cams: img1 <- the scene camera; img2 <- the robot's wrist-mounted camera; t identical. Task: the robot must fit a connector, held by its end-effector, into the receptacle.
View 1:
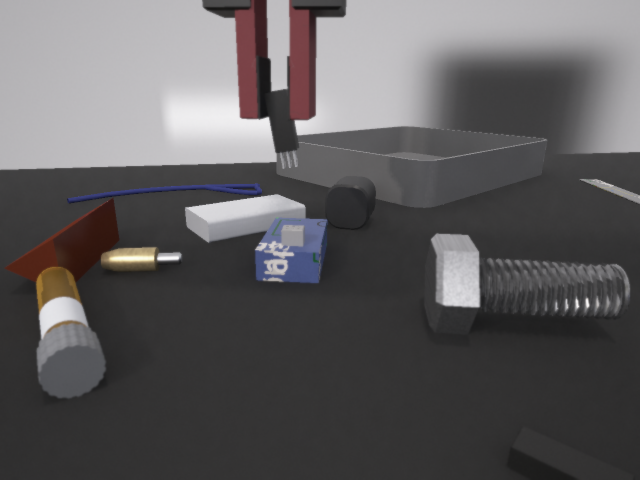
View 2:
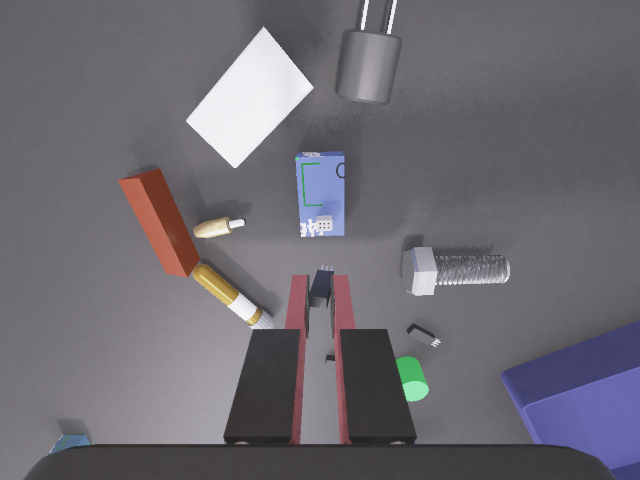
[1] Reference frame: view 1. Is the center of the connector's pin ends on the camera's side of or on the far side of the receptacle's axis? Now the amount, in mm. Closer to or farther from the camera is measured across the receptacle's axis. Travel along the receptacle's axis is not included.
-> Camera's side, 12.2 mm
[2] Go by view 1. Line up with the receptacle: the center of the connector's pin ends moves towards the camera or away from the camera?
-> Away
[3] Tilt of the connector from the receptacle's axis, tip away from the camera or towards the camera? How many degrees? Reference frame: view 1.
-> Towards, 1.5°
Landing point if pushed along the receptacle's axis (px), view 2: (326, 243)
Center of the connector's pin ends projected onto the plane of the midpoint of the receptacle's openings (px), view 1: (291, 236)
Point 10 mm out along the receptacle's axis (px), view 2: (324, 232)
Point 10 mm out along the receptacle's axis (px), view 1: (293, 205)
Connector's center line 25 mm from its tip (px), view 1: (278, 102)
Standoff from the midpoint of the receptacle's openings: 29.3 mm
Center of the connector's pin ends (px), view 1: (290, 167)
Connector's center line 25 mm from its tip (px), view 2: (319, 296)
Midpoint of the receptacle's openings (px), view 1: (293, 227)
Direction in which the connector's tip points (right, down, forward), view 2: [0.17, -0.46, 0.87]
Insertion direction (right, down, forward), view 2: [0.00, -0.46, 0.89]
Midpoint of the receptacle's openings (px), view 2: (324, 225)
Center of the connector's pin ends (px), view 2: (327, 268)
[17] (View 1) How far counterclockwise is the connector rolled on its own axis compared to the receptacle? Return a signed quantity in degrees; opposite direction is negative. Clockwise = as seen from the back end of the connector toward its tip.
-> -2.1
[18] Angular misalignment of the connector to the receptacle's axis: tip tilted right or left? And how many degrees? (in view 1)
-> Right, 9.9°
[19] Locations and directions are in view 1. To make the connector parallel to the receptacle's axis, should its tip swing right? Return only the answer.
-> No
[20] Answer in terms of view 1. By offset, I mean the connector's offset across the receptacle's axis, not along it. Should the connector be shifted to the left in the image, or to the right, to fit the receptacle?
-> It should be shifted to the right.
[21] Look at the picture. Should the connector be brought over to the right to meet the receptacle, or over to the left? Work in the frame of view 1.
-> right
